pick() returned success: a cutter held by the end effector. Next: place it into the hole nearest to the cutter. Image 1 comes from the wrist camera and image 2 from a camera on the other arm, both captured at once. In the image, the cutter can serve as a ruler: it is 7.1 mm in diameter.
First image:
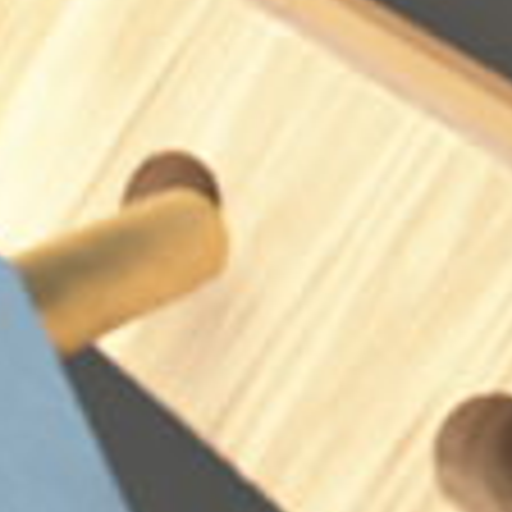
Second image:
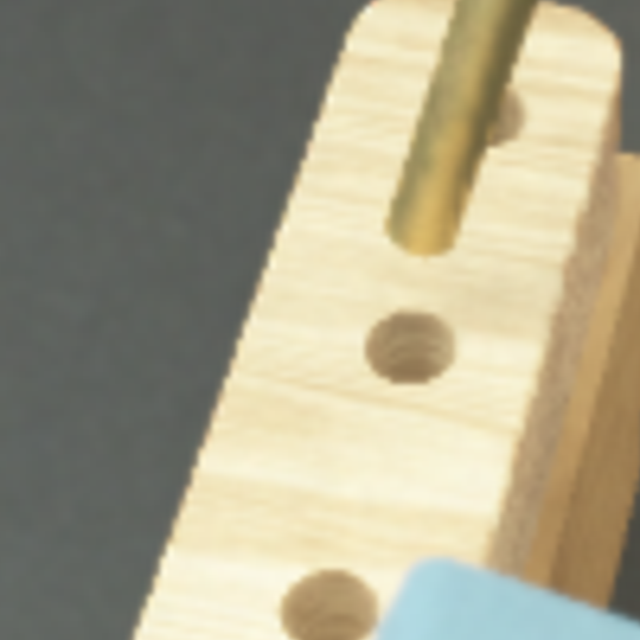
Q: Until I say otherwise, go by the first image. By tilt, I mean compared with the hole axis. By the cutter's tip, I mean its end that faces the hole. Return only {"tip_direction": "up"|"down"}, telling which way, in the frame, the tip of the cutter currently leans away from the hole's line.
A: {"tip_direction": "up"}
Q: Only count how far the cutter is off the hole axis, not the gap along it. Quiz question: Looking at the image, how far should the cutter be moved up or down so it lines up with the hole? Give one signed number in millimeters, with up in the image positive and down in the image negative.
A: +1.8 mm
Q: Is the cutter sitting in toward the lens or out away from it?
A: in
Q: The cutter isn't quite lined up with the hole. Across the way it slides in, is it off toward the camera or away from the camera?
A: toward
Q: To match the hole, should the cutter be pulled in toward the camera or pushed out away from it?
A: Pushed out
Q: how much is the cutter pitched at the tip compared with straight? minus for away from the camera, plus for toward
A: -8°
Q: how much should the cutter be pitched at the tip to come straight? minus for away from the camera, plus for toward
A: +8°
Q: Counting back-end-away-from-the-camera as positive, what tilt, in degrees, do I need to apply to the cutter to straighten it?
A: 8 degrees
